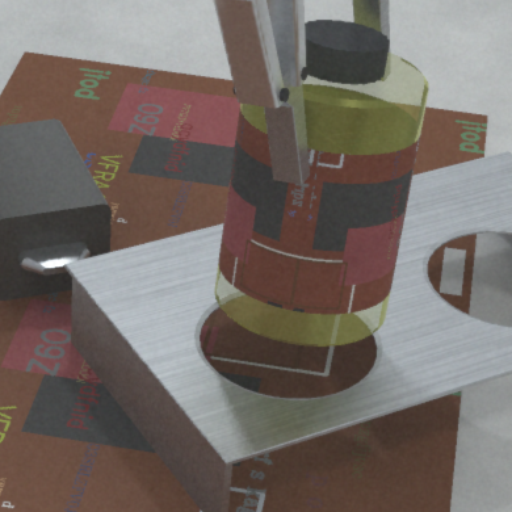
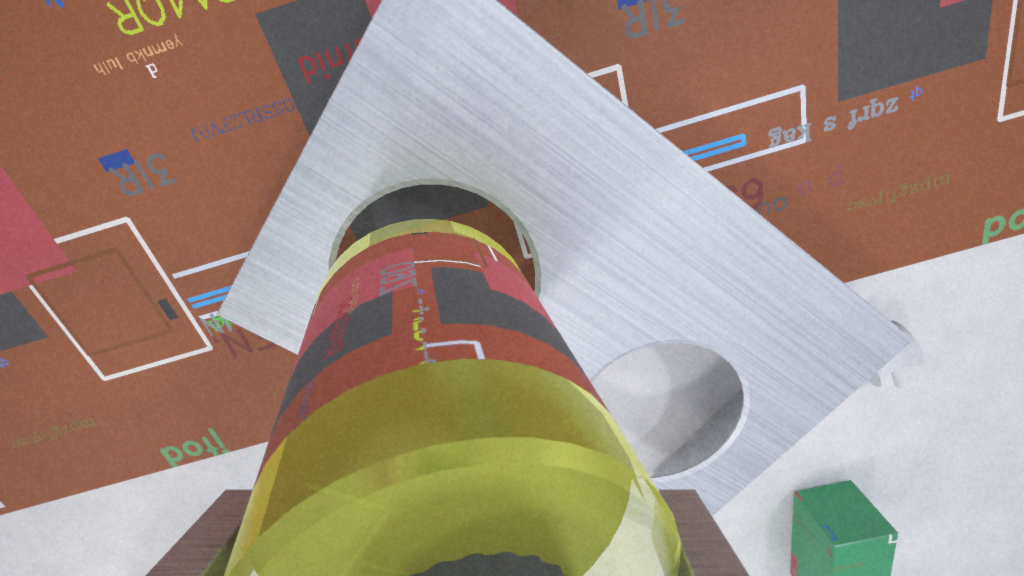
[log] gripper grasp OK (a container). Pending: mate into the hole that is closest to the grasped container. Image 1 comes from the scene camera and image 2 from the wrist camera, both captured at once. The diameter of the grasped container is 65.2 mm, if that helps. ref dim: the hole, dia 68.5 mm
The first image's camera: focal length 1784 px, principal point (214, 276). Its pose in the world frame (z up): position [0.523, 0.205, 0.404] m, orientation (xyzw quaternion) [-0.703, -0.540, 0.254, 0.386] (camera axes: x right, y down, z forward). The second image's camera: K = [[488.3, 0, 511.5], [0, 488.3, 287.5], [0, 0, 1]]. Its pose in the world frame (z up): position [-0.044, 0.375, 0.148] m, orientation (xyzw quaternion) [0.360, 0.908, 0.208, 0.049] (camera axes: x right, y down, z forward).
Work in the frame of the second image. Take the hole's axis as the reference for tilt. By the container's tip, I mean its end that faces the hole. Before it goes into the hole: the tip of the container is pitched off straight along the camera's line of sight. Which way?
Away from the lens

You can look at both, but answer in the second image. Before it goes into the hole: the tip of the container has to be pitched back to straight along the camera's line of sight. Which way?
Toward the lens

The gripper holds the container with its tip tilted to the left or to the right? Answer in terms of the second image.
The tip is tilted to the left.

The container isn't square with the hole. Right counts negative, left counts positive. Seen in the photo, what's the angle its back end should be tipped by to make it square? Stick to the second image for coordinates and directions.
8.6°

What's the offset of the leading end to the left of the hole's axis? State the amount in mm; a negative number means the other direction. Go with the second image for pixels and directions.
1

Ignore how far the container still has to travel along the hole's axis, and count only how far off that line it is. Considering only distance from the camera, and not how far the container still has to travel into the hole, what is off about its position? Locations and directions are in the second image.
It is too far from the camera

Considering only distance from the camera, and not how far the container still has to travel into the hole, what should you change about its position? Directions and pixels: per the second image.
Move it closer to the camera

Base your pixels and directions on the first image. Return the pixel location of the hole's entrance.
(288, 340)

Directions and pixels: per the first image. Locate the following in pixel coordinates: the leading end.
(299, 306)

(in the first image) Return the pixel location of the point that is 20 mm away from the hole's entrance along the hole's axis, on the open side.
(293, 298)

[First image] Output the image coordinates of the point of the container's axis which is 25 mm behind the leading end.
(309, 246)

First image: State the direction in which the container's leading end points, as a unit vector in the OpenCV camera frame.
[-0.12, 0.89, 0.45]

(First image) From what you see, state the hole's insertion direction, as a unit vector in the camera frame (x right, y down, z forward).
[-0.06, 0.82, 0.57]

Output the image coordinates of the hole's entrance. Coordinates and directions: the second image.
(436, 284)

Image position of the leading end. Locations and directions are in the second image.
(427, 318)

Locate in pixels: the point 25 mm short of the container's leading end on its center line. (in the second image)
(433, 361)

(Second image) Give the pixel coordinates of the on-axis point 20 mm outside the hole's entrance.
(431, 310)

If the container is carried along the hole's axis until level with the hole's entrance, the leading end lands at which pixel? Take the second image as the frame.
(432, 293)

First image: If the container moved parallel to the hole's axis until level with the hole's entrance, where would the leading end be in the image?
(295, 345)
